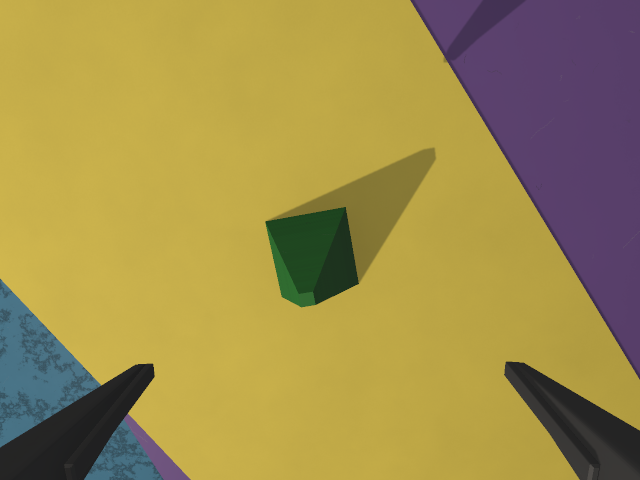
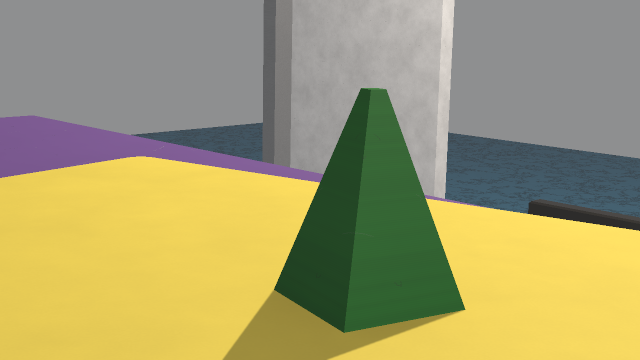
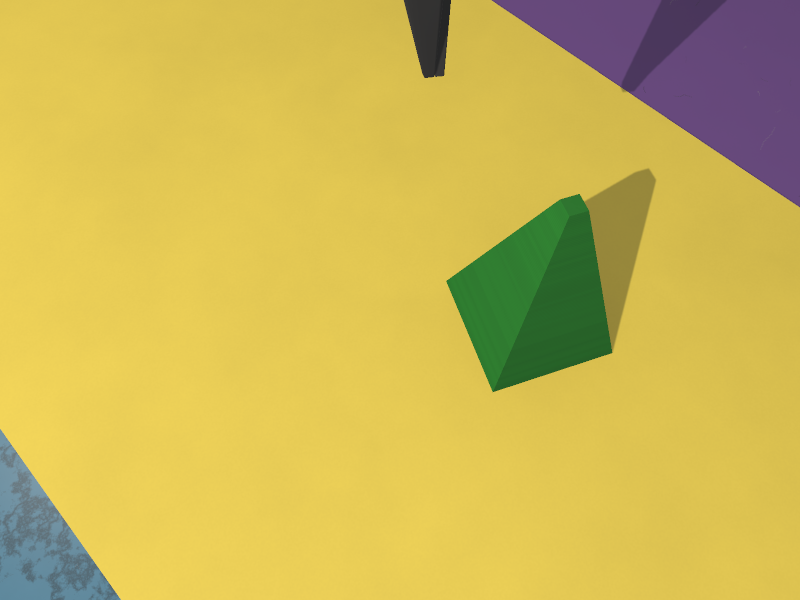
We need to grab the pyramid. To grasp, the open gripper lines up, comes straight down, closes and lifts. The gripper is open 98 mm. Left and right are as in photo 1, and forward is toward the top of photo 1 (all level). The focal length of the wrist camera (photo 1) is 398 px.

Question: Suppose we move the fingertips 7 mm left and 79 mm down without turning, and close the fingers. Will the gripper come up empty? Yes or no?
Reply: No

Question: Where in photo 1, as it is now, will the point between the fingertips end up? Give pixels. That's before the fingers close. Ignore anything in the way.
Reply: (312, 276)

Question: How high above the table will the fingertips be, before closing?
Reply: 46 mm

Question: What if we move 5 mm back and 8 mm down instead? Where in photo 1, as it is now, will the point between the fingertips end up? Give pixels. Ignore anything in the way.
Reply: (327, 370)

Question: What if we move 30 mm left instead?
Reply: (221, 367)
